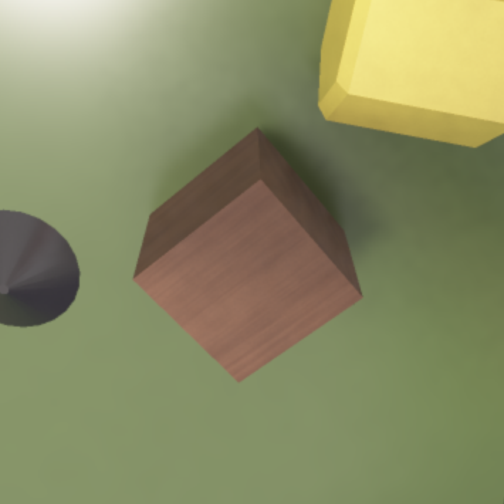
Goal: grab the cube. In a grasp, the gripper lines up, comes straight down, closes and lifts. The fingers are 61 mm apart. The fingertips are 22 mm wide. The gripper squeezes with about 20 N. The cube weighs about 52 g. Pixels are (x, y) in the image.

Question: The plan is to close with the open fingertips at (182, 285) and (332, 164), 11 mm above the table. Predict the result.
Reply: It's held firmly, and lifts cleanly.
